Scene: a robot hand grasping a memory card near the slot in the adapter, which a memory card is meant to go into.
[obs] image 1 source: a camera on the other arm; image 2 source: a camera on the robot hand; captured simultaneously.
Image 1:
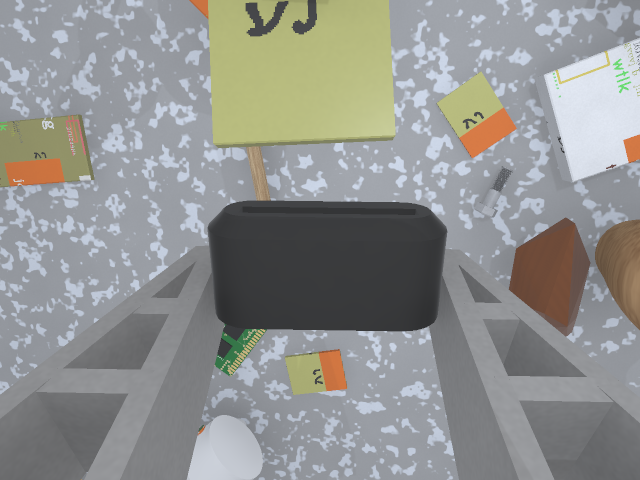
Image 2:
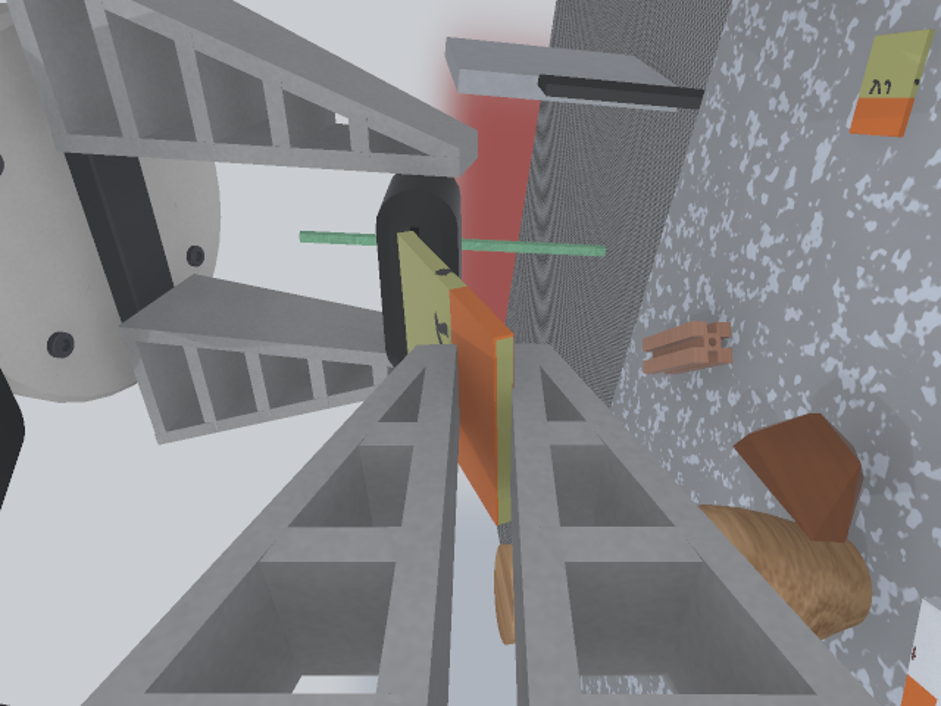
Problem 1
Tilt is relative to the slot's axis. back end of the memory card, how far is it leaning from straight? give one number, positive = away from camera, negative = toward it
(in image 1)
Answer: +23°
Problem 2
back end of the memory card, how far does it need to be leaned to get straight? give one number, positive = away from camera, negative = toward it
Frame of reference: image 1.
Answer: -23°
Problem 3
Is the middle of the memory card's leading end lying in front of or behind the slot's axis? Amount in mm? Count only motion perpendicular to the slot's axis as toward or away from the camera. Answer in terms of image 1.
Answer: Behind, 0.9 mm
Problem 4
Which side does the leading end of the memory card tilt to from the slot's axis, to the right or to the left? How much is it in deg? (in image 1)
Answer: Right, 3°
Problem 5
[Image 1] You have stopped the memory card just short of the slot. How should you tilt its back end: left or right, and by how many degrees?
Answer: Right, 3°
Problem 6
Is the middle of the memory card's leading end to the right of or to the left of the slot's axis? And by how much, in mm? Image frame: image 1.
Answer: Left, 3.2 mm
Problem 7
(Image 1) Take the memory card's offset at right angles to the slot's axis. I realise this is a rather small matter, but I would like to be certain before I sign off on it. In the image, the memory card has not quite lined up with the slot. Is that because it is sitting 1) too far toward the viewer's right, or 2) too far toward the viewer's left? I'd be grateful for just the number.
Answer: 2
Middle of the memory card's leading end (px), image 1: (304, 142)
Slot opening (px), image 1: (328, 210)
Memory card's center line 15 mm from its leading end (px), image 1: (300, 32)
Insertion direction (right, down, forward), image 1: [-0.01, 0.93, 0.36]
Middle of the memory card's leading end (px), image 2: (411, 312)
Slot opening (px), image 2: (412, 301)
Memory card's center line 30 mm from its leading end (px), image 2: (497, 428)
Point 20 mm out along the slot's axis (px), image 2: (398, 374)
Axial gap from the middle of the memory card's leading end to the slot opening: 9.2 mm
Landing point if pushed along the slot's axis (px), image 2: (417, 282)
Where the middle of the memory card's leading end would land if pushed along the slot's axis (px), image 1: (305, 208)
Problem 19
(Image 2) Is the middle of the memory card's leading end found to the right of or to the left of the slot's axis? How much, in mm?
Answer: Right, 0.1 mm
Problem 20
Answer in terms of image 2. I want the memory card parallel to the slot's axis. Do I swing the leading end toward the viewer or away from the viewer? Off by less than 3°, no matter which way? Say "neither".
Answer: Toward
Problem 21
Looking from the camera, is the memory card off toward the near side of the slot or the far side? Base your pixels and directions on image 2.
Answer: Near side
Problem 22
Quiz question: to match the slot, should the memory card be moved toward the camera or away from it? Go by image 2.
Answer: Away from it
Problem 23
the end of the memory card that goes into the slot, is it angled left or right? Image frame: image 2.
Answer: left
